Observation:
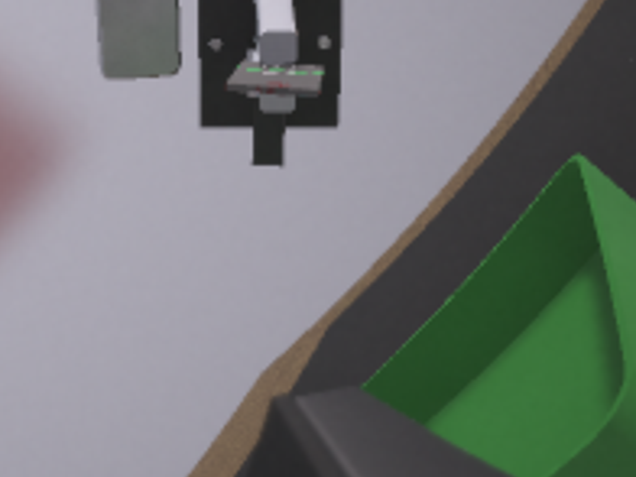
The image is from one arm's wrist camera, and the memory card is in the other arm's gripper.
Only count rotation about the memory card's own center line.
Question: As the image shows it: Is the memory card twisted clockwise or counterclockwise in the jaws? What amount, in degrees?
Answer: Clockwise, 2.4 degrees
